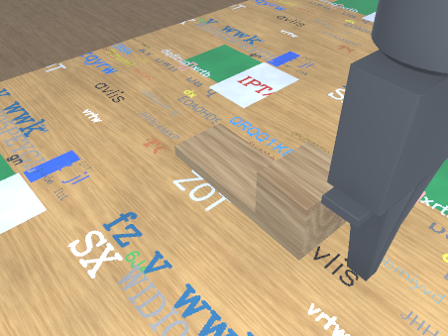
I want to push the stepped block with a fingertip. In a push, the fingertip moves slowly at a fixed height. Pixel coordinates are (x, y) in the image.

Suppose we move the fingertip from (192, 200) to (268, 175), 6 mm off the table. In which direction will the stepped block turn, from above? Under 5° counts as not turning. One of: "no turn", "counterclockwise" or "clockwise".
clockwise
